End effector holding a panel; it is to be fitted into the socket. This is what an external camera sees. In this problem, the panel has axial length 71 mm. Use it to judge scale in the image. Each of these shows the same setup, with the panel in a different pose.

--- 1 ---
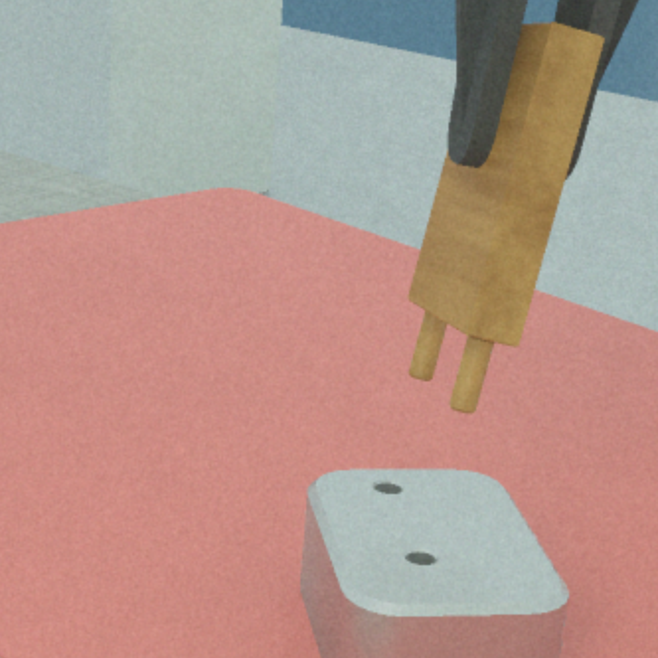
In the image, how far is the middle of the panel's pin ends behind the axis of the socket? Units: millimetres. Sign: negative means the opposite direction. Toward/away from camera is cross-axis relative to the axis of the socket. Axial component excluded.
2.6
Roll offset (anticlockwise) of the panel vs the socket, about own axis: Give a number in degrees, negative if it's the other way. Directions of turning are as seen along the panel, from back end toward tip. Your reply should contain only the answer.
0
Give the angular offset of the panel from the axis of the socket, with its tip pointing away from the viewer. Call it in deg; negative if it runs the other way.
-13
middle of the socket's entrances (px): [404, 520]
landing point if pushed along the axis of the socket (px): [426, 516]
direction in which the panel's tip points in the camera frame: [-0.26, 0.96, 0.13]

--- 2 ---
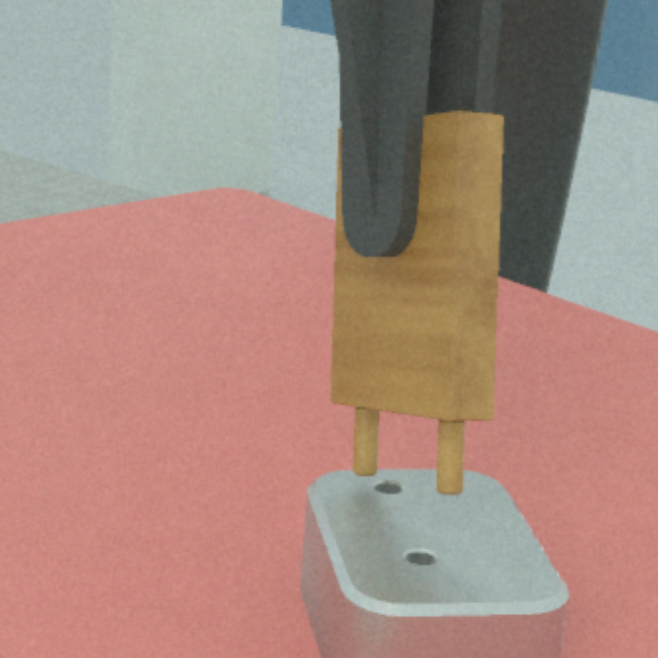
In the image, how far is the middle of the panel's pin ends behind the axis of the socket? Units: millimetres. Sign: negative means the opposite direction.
2.3
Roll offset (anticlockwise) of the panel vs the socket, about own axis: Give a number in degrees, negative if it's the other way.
20
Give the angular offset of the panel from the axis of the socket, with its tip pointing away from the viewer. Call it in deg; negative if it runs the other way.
-18
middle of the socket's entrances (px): [404, 520]
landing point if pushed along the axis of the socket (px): [402, 514]
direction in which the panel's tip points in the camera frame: [-0.03, 1.00, 0.05]

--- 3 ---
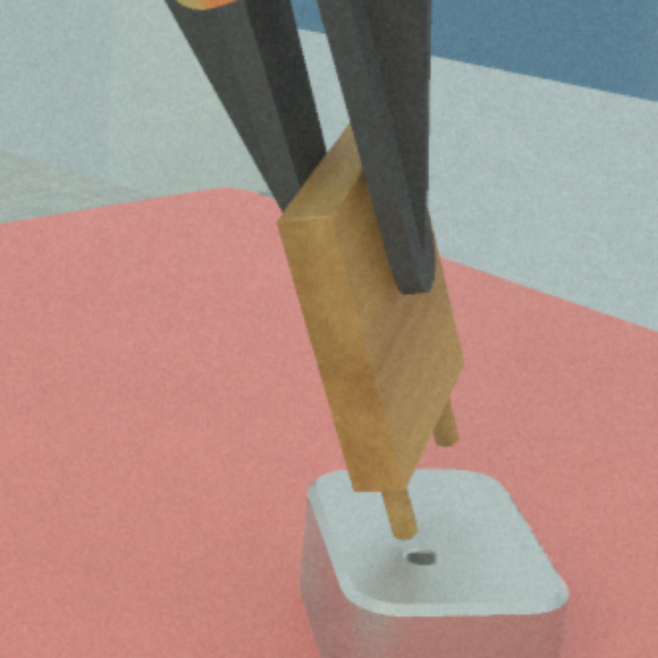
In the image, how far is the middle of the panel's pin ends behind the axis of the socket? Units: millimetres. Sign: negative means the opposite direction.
3.9
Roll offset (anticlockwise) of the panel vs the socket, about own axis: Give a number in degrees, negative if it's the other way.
-29
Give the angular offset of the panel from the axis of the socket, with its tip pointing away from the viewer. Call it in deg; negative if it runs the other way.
11
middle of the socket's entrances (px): [404, 520]
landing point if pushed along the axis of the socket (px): [424, 513]
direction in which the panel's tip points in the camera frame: [0.23, 0.84, 0.49]

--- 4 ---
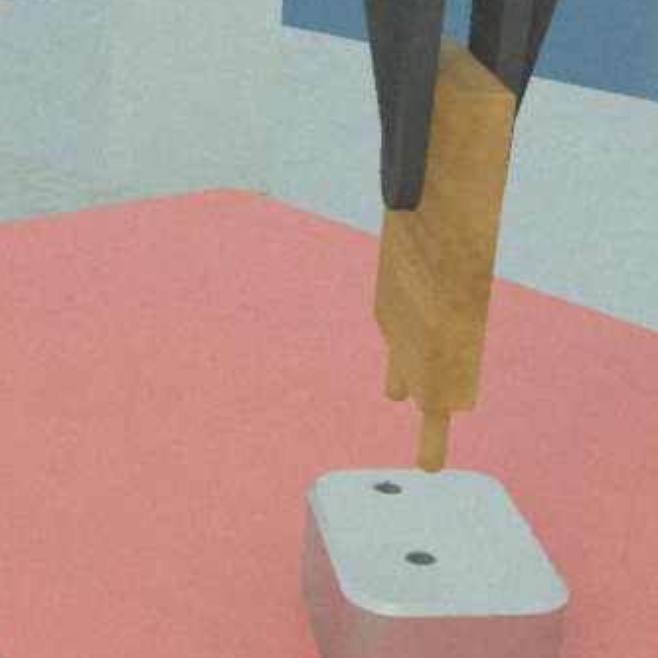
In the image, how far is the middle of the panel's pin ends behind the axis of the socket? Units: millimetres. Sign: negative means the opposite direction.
-3.7
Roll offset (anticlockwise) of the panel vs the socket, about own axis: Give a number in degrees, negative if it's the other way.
0
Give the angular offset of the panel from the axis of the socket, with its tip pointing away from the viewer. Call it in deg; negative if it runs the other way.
3
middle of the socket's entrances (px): [404, 520]
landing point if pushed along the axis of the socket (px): [402, 528]
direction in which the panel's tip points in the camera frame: [-0.09, 0.91, 0.40]

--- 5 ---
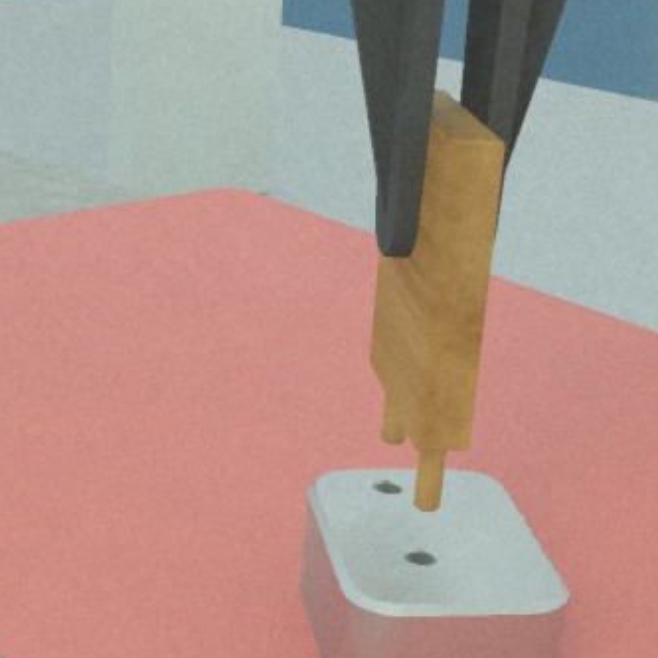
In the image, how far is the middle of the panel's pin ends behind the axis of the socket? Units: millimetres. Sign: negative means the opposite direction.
0.0
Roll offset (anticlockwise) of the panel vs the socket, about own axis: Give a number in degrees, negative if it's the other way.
0
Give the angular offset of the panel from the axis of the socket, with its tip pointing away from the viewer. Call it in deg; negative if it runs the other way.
0
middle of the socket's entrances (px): [404, 520]
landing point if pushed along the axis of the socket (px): [404, 520]
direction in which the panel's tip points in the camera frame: [-0.08, 0.93, 0.35]

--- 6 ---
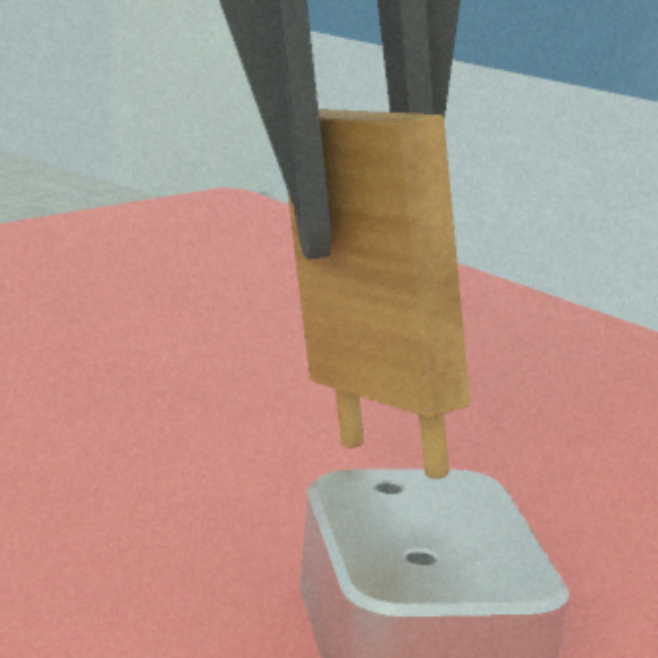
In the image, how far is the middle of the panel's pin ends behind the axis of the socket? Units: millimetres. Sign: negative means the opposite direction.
17.6
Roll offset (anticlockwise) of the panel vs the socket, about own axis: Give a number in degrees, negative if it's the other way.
23
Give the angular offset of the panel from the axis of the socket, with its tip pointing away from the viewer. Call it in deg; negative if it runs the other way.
-5
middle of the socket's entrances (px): [404, 520]
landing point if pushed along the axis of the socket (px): [391, 481]
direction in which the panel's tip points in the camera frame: [0.11, 0.96, 0.26]

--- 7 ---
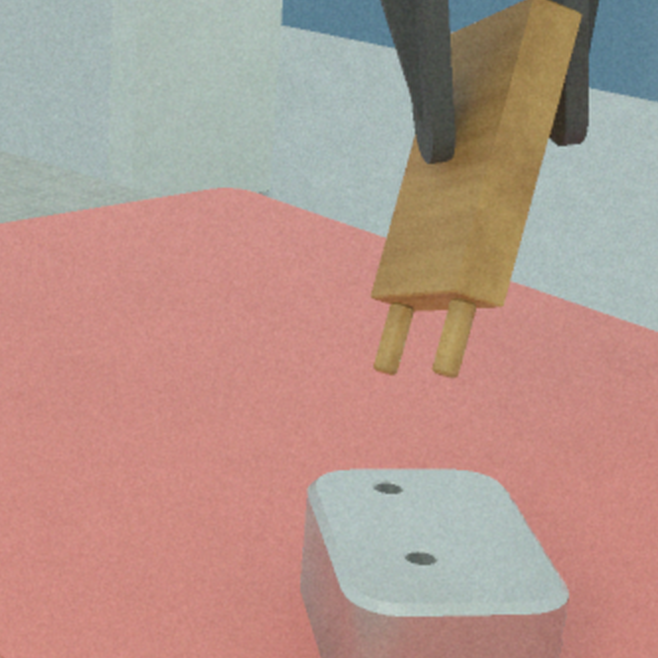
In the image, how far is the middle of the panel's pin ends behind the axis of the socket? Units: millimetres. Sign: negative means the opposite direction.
2.5
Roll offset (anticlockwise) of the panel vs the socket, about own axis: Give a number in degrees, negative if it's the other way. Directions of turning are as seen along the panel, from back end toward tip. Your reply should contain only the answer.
6
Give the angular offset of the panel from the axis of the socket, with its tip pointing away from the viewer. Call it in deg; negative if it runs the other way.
-26
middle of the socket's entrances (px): [404, 520]
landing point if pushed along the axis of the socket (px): [398, 514]
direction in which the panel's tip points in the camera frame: [-0.26, 0.96, -0.08]
